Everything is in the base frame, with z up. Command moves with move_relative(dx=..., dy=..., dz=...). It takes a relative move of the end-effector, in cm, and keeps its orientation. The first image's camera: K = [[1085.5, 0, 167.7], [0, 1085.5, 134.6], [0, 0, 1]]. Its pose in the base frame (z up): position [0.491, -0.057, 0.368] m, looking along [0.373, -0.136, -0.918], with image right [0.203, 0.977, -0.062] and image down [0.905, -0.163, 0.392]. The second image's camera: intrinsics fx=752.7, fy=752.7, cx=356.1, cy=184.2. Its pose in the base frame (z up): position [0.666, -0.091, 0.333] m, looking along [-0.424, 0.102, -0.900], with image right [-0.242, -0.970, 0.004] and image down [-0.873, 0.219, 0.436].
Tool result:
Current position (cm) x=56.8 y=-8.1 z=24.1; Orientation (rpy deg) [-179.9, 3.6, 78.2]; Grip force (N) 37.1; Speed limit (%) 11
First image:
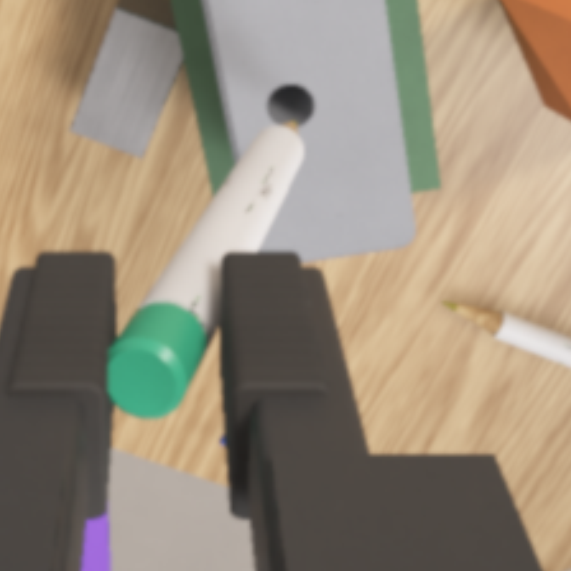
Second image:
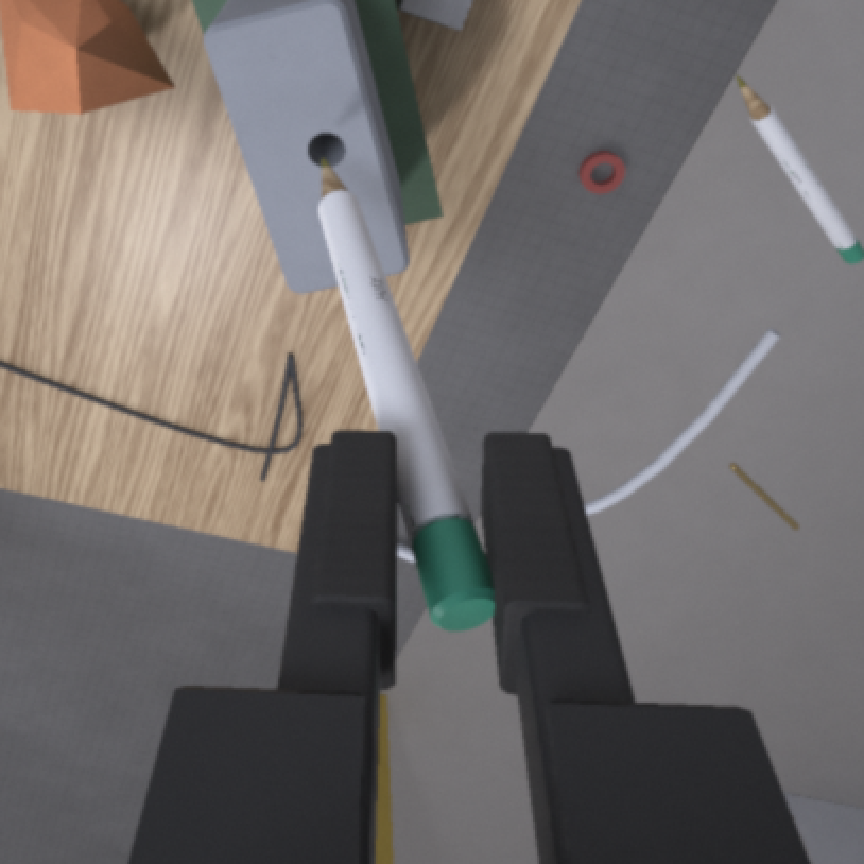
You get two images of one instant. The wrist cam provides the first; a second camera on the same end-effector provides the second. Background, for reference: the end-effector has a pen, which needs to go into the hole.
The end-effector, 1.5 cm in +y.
move_relative(dx=0.0, dy=1.5, dz=0.0)
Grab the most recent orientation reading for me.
[-179.9, 3.6, 78.2]
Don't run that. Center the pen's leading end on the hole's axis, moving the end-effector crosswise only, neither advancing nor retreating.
move_relative(dx=-0.1, dy=0.0, dz=0.0)
